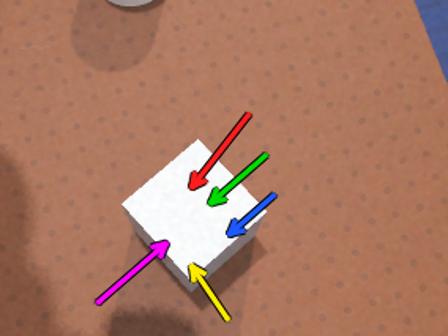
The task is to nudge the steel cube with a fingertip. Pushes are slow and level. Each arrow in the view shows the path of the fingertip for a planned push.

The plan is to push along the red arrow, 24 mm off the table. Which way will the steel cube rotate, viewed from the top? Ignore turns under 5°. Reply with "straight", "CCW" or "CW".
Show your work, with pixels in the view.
The push goes from (248, 114) to (191, 187).
In the view, it goes mostly down.
The center of mass is at (194, 220).
The push's line passes left of the center of mass.
Pushing down, left of the center of mass, turns it counterclockwise.
Answer: CCW
